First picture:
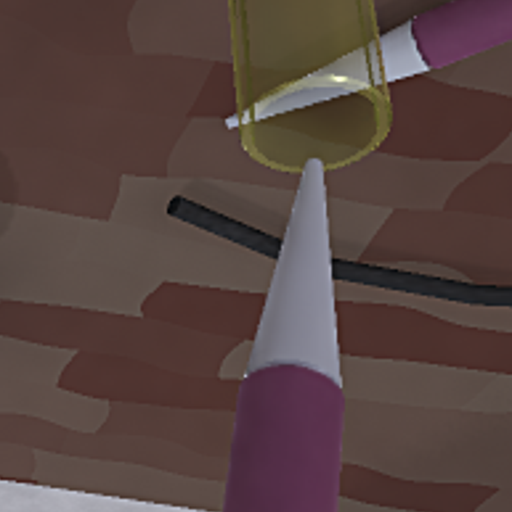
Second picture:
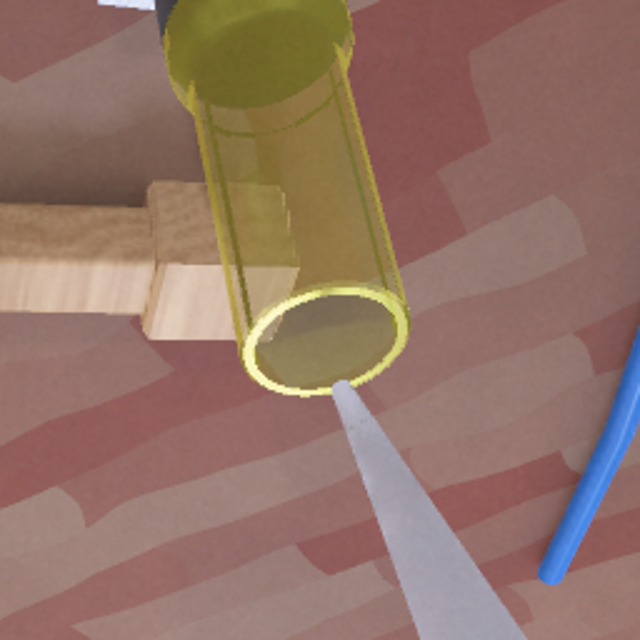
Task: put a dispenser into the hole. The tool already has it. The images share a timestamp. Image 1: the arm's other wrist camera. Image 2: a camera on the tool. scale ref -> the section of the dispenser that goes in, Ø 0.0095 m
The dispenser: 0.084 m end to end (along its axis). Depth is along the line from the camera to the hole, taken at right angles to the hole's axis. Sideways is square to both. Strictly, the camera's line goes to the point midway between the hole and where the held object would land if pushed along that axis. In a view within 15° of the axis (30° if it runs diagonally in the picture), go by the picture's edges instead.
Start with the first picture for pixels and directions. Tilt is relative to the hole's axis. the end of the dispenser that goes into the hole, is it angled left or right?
right
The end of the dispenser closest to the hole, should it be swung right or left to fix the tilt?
It should be swung left.
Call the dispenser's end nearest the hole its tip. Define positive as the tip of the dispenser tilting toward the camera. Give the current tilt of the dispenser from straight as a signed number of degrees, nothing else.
-9.7
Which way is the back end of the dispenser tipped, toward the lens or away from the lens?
Toward the lens
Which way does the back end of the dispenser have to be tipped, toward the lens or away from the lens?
Away from the lens
